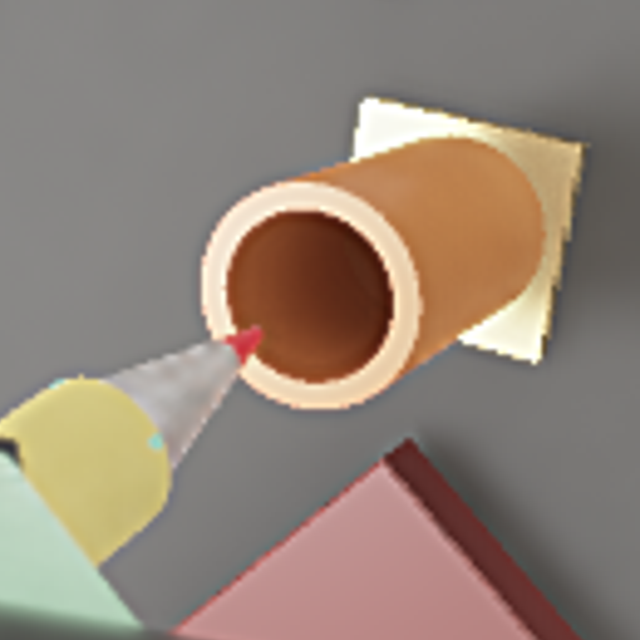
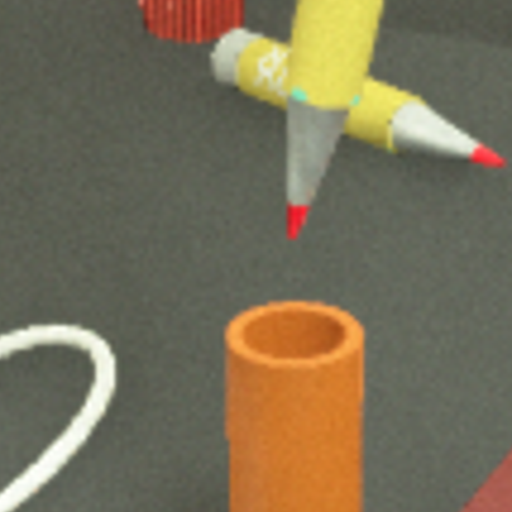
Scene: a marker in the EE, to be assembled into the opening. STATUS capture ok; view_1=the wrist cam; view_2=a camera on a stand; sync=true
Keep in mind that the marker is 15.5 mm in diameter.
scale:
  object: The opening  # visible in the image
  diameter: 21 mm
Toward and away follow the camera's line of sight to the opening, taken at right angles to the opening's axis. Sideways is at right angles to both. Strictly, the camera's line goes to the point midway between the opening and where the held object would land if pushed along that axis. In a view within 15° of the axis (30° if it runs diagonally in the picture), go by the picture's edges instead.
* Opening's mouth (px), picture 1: [307, 296]
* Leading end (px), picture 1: [256, 334]
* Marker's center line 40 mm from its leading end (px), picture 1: [56, 486]
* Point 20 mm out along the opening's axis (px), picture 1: [240, 328]
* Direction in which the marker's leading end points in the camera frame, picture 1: [0.60, -0.25, 0.76]
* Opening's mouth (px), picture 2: [294, 334]
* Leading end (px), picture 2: [291, 237]
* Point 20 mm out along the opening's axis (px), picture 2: [293, 244]
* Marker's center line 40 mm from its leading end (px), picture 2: [329, 55]
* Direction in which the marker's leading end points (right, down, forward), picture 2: [-0.19, 0.84, 0.50]
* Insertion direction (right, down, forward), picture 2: [0.00, 0.87, 0.50]
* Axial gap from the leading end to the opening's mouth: 20.6 mm
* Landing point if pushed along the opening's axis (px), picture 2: [292, 329]
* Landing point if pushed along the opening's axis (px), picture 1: [323, 300]
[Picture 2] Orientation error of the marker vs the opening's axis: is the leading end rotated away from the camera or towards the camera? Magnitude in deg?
Away, 1.1 deg
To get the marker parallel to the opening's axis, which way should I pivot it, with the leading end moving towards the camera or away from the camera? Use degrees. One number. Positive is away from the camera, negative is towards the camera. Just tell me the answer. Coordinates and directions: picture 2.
-1.1
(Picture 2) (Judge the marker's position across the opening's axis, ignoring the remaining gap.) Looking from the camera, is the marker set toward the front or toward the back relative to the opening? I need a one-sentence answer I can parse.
It is set toward the back.
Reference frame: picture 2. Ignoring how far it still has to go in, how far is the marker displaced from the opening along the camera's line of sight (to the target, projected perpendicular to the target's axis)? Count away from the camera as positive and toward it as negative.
+2.0 mm
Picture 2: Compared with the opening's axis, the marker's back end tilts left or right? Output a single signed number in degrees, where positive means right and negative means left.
11.0
